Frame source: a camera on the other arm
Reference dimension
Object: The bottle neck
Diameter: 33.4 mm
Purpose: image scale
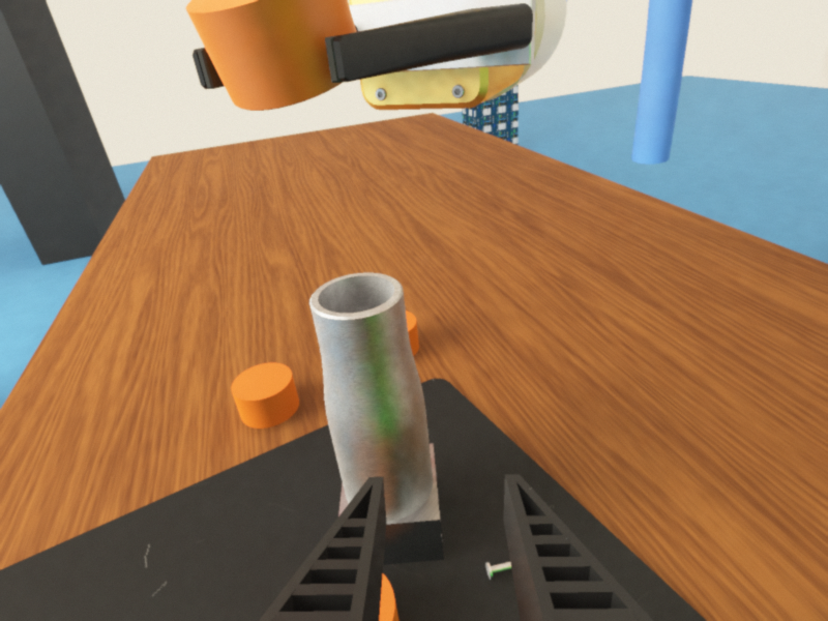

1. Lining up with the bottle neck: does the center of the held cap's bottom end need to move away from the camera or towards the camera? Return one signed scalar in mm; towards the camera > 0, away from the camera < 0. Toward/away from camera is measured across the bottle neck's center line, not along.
-8.1
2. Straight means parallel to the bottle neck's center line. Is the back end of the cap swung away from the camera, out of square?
No
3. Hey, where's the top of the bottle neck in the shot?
(356,293)
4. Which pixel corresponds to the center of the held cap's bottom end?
(297,76)
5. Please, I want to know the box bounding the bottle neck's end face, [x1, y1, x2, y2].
[311, 272, 400, 316]
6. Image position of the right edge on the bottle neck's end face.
(400,285)
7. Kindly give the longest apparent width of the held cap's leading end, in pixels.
139 px
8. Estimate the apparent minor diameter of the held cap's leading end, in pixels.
47 px
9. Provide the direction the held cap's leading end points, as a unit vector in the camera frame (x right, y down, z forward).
[0.23, 0.67, 0.71]
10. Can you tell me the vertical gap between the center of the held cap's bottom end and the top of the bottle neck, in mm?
71.7 mm
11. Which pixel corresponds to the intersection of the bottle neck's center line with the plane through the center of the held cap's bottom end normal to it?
(318,71)
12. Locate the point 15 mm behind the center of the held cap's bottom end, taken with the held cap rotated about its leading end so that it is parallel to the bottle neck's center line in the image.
(285,11)
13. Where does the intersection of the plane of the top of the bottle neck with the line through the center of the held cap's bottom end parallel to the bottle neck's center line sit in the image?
(342,306)
